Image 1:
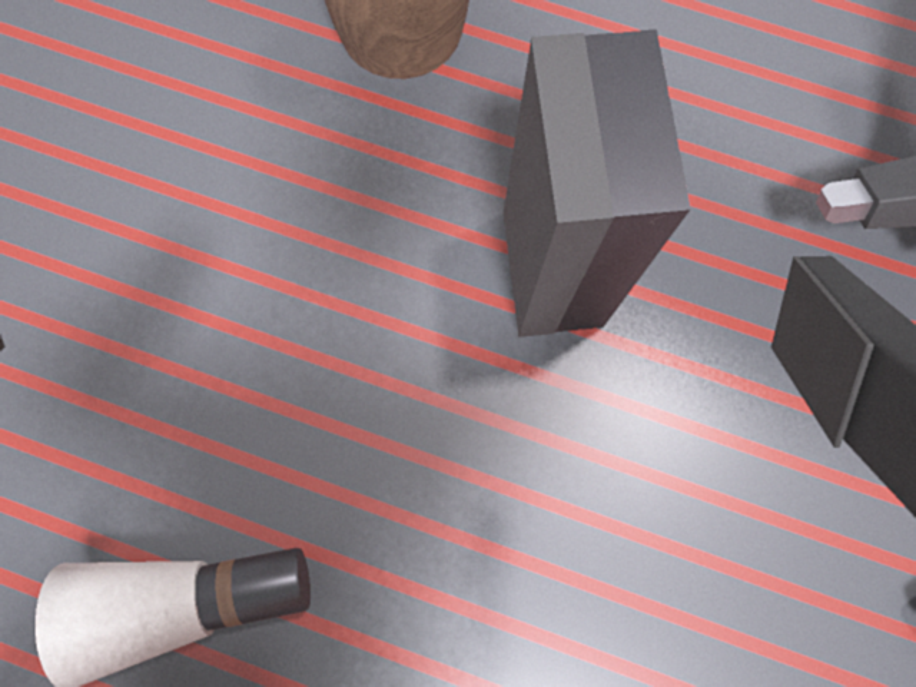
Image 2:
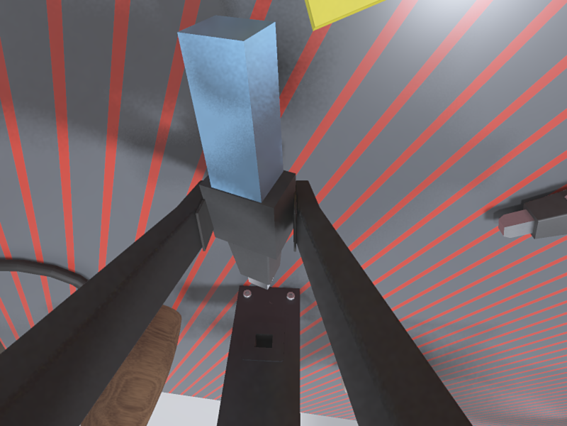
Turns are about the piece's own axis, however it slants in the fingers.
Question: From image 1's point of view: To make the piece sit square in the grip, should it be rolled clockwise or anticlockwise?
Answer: clockwise
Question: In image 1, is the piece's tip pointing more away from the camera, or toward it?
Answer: toward
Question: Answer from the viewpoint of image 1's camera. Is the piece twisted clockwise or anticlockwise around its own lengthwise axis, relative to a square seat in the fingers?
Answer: anticlockwise
